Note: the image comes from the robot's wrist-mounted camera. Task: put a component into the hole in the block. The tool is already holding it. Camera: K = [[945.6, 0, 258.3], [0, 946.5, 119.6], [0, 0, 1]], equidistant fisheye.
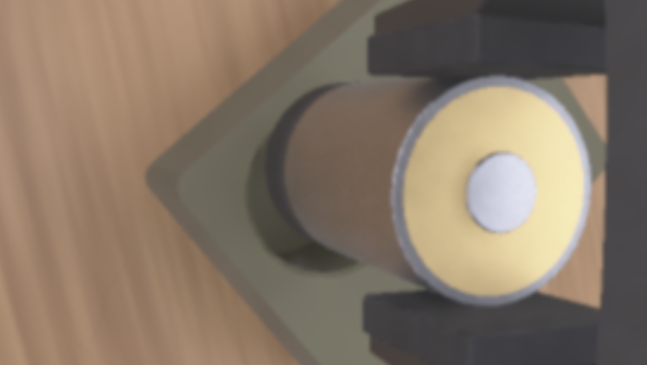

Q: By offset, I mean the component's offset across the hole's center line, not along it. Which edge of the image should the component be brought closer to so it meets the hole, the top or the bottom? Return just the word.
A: bottom
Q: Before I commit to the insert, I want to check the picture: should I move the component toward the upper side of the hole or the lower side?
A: Move it toward the lower side in the picture.
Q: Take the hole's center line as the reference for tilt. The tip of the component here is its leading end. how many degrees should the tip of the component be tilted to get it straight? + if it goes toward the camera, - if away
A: +2°
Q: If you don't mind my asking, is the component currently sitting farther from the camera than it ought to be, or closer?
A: closer
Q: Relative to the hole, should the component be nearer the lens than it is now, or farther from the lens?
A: Farther
